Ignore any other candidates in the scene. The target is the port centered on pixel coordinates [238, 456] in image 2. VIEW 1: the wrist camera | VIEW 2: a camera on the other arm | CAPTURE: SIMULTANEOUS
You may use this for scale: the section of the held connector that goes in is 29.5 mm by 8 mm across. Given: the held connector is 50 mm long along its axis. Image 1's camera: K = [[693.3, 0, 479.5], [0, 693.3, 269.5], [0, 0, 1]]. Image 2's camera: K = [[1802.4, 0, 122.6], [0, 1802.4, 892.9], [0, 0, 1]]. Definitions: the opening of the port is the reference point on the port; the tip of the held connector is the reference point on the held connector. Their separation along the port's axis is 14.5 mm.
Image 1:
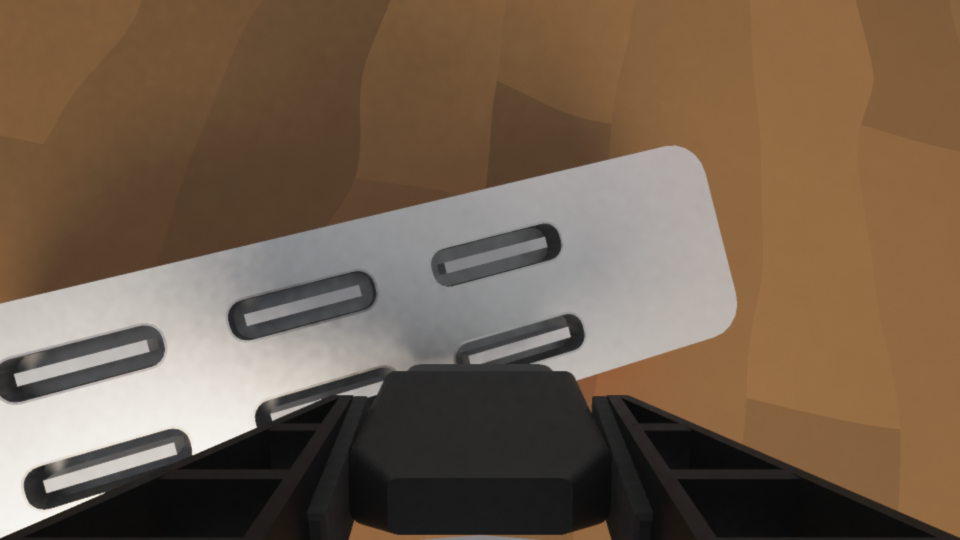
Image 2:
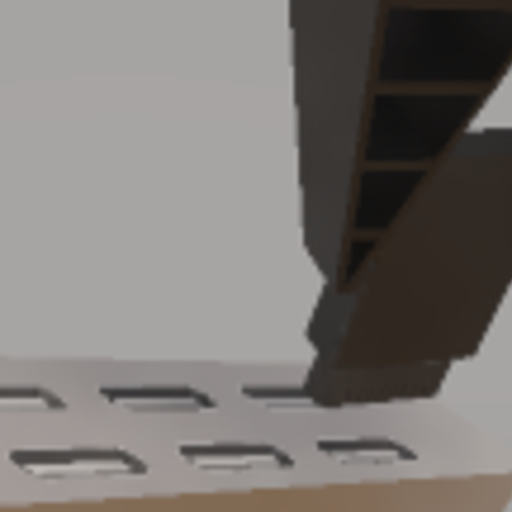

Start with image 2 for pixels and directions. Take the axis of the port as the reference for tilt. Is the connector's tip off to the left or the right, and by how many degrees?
The right, 2°

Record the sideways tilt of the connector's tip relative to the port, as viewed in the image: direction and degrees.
Right, 2°

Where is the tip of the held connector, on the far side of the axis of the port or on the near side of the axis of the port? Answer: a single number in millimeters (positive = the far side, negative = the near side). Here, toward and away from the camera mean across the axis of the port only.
23.1

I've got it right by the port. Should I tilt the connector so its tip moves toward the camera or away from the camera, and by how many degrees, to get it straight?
Tip toward the camera, 16°

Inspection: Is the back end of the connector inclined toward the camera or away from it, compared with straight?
The back end is inclined 16° toward the camera.

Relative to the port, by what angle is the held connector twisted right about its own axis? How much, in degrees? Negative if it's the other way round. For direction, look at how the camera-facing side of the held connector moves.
-14

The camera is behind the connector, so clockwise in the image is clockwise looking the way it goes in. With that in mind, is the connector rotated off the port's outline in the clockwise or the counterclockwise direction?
It's rotated off in the clockwise direction.

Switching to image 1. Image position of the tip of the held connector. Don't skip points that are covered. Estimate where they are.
(479, 383)

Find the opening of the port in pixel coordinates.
(329, 403)

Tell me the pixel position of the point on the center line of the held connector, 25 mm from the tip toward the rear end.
(479, 431)

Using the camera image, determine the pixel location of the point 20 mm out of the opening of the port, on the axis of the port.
(331, 419)

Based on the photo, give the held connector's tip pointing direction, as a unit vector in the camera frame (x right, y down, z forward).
[0.00, -0.14, 0.99]

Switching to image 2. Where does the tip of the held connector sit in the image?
(371, 389)

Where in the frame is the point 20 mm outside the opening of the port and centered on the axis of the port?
(284, 353)

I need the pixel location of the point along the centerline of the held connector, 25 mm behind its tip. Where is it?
(423, 273)

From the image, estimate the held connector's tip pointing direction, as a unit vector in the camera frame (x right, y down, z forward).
[-0.26, 0.60, 0.75]

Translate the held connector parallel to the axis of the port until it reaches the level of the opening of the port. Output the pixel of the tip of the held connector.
(337, 459)

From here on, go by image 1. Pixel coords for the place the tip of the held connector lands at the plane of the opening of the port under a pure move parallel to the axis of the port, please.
(464, 375)

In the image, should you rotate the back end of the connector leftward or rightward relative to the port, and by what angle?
Rightward, 13°

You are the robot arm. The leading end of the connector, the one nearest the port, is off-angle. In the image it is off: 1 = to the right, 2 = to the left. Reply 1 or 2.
1
